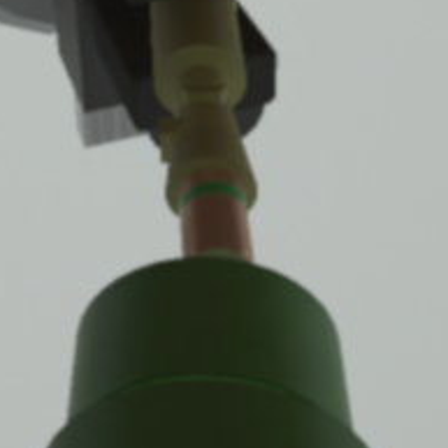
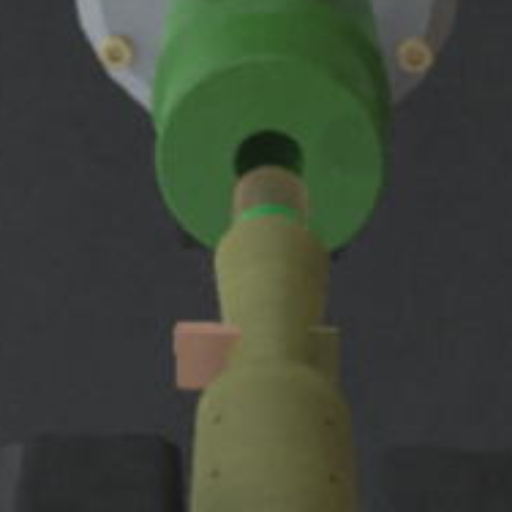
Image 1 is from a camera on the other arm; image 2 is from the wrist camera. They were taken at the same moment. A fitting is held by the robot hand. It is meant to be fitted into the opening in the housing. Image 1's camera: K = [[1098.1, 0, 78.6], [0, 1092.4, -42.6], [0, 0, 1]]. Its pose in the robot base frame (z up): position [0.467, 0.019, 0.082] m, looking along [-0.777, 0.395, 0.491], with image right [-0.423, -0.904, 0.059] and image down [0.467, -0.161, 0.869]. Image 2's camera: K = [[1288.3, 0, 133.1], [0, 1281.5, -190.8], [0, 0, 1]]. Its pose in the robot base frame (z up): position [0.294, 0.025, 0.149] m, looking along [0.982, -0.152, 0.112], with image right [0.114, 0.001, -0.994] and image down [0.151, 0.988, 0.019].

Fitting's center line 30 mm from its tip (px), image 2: (274, 465)
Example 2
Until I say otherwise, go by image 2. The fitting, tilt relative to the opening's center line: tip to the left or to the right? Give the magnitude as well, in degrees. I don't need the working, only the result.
Left, 0.4°
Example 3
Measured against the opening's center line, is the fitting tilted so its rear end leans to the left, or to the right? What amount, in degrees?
Right, 0.4°
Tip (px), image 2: (271, 195)
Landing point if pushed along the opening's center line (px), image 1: (221, 347)
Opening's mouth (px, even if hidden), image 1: (206, 347)
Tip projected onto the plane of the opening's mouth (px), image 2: (271, 151)
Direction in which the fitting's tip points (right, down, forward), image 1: [-0.03, 0.50, -0.87]
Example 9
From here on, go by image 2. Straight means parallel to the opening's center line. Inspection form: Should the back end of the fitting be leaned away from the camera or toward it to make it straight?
The back end should be leaned 3.0° toward the camera.
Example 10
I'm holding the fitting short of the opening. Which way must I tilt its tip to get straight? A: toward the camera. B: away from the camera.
B
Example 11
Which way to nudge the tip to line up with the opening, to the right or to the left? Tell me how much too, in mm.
Left, 0.1 mm
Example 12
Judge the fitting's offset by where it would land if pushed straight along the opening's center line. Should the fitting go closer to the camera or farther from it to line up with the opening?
Farther
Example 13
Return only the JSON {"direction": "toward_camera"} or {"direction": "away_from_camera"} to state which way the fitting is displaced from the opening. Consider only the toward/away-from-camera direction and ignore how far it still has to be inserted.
{"direction": "toward_camera"}
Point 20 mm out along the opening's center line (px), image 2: (269, 291)
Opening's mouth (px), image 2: (270, 163)
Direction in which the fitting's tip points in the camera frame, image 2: [0.10, -0.25, 0.96]
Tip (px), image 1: (219, 271)
